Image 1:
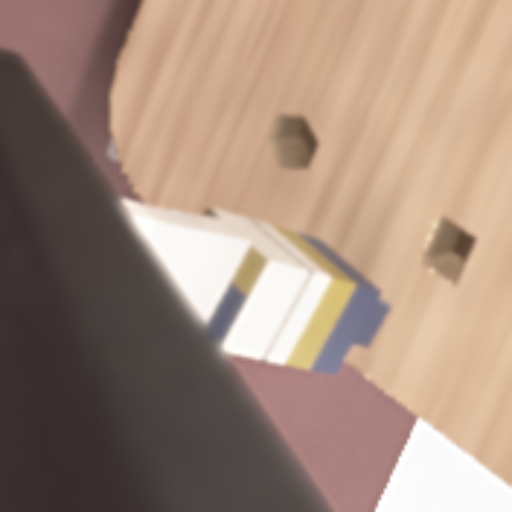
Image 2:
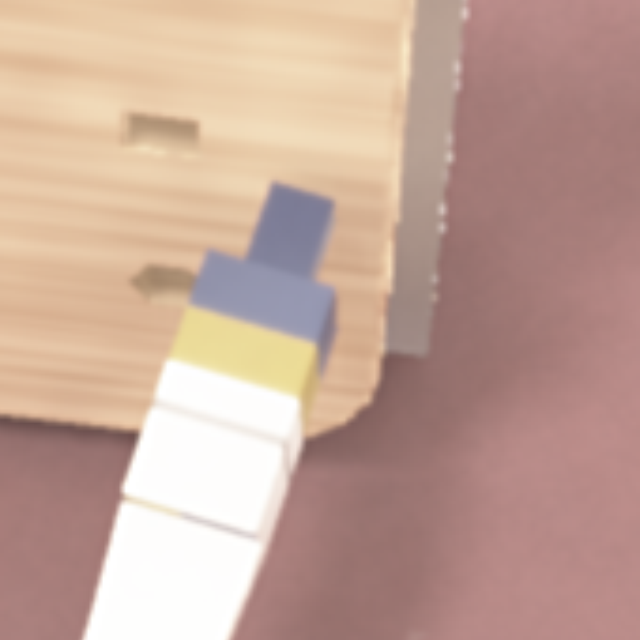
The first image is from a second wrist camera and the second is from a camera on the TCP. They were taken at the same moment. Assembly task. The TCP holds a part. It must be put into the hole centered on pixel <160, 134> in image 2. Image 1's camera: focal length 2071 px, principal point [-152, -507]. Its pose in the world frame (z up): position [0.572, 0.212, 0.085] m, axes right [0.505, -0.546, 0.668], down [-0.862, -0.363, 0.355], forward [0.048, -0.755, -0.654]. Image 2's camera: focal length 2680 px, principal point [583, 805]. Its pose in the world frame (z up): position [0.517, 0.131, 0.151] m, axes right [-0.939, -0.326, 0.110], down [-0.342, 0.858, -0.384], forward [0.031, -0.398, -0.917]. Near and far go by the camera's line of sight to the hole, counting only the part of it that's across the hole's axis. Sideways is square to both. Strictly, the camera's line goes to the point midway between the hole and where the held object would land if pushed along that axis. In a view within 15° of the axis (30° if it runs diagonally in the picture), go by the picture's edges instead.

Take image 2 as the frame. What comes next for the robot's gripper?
Tilt the part's tail end 9.7° right and 14.0° closer to the camera, pivoting on its leading end. Move the part 7.9 mm left and 2.3 mm closer to the camera. Then guide it straight in.
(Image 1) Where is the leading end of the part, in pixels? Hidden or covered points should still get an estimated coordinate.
[368, 316]
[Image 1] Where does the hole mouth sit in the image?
[448, 250]
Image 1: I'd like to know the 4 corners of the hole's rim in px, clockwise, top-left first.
[440, 214], [476, 238], [455, 286], [420, 261]
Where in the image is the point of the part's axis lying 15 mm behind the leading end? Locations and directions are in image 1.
[249, 286]
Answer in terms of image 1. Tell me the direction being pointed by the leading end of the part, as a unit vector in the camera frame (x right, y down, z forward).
[0.71, 0.38, 0.59]
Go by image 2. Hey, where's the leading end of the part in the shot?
[304, 199]
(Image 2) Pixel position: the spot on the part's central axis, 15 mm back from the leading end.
[218, 456]
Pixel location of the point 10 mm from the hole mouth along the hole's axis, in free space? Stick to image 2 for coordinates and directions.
[134, 295]
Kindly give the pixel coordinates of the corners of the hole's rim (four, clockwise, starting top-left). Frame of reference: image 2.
[121, 111], [198, 121], [199, 156], [124, 147]
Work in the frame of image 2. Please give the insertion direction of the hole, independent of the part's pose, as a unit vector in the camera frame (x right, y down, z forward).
[0.07, -0.92, 0.39]
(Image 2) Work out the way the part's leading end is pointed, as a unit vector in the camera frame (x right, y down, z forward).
[0.28, -0.94, 0.19]
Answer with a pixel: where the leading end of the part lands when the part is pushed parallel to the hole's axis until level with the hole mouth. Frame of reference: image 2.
[306, 187]
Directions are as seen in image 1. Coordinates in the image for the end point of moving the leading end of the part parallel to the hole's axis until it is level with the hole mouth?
[373, 315]
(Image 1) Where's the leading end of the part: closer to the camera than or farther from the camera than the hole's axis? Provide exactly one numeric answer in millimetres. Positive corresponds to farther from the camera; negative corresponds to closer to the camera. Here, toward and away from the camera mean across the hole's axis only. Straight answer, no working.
+7.8
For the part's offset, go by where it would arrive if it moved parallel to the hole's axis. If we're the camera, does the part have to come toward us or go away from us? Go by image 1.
toward us
